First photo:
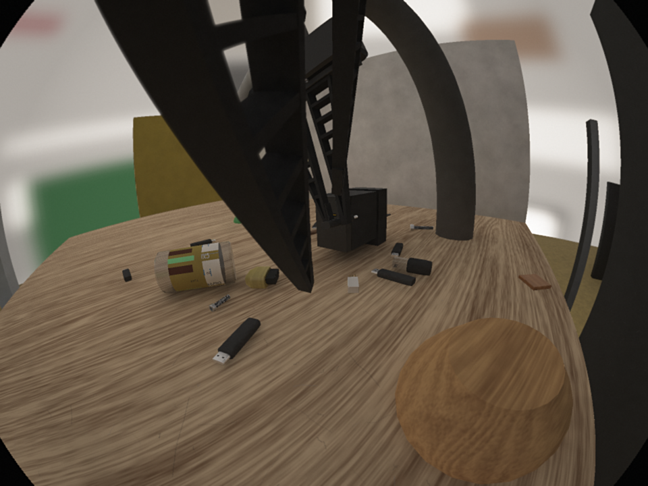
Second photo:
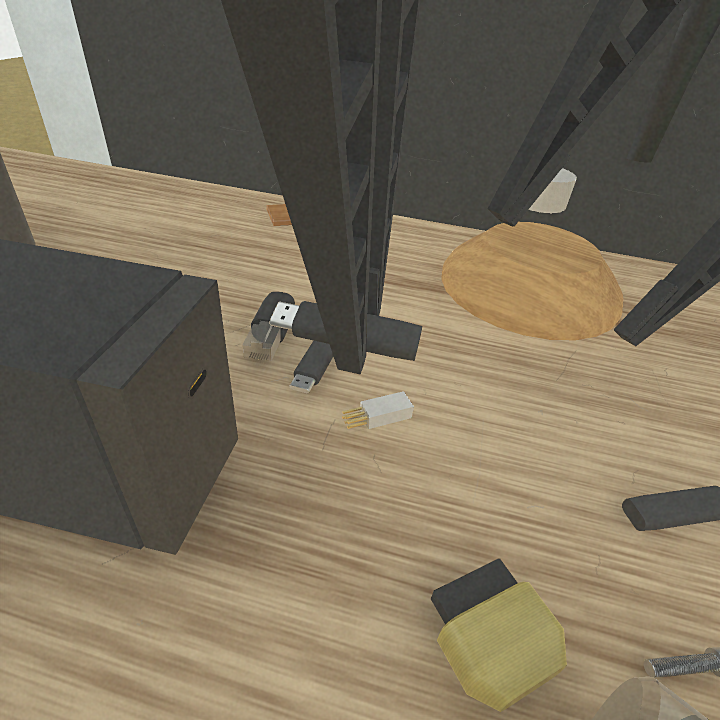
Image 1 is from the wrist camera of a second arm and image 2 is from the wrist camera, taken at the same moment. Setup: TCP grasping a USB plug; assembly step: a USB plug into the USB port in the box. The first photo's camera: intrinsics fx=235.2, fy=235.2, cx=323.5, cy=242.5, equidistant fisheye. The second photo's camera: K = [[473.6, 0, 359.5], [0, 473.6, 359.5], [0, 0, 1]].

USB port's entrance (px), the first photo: (332, 214)
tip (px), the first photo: (354, 217)
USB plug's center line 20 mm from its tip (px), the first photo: (341, 220)
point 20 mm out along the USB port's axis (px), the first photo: (320, 218)
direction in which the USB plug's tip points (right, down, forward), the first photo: [0.65, -0.25, 0.72]
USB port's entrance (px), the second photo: (198, 382)
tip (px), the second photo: (274, 313)
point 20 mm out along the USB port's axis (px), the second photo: (278, 398)
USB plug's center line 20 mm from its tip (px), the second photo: (342, 327)
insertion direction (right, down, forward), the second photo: [-0.98, -0.18, 0.11]
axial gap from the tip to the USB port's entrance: 8 mm
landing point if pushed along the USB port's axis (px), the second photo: (246, 308)
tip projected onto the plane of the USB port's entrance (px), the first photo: (358, 215)
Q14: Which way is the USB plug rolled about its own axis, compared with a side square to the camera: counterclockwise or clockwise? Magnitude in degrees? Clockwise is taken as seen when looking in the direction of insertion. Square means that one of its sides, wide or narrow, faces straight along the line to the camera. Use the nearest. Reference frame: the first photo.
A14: Unclear from this view: probably between 12° clockwise and 25° counterclockwise. A closer look or another angle would help.
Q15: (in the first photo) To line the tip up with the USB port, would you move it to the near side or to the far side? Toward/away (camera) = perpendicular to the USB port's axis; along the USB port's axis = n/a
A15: far side
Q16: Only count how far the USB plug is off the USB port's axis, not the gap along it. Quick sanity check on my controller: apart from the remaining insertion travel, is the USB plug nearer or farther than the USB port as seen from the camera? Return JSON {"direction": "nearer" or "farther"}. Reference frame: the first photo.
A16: {"direction": "nearer"}
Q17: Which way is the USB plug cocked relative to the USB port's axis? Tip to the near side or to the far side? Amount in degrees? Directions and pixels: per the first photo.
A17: 2° to the near side
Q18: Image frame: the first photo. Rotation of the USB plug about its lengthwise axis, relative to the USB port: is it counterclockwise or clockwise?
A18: counterclockwise
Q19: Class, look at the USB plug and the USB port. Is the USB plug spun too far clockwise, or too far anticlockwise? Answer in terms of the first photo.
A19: anticlockwise
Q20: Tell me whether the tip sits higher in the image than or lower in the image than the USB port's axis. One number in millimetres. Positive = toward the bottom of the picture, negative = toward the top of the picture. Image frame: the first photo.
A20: 8
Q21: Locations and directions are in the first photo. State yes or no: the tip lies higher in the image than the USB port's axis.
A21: no
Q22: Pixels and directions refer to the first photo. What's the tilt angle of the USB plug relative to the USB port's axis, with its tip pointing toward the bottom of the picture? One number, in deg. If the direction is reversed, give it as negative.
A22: 1
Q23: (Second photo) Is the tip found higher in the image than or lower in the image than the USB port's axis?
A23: higher
